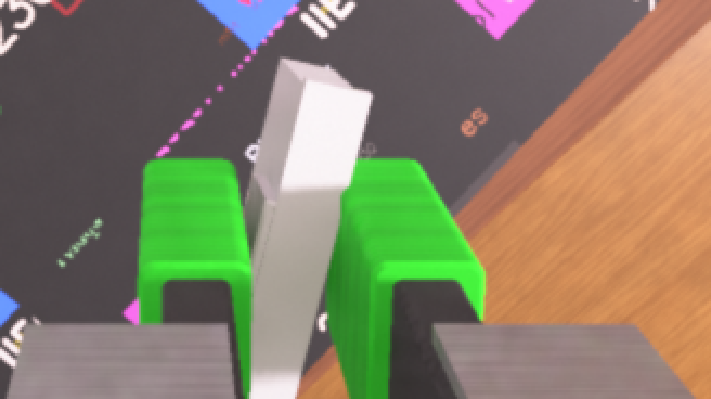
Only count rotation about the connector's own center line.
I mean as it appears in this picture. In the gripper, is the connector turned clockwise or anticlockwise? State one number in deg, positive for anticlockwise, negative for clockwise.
-13
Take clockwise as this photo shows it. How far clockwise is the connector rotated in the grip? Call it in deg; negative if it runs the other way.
13
